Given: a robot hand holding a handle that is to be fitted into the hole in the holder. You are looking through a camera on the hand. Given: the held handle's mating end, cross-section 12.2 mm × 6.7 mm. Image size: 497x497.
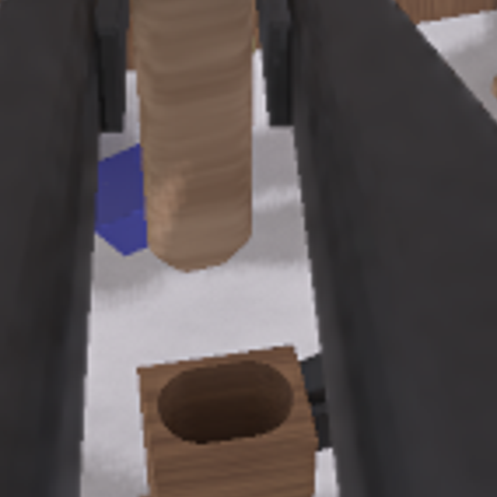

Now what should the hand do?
Turn the handle 6° clockwise, as seen from its rear end. Shift the handle 2.5 mm right and 7.3 mm toward the camera. Then push it straight in.
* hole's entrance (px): [225, 401]
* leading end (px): [200, 255]
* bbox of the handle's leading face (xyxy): [169, 239, 231, 272]
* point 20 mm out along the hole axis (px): [224, 309]
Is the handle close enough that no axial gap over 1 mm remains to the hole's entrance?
no
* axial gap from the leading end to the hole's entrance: 20.8 mm
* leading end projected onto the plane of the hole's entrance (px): [204, 354]
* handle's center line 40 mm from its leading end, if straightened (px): [192, 10]
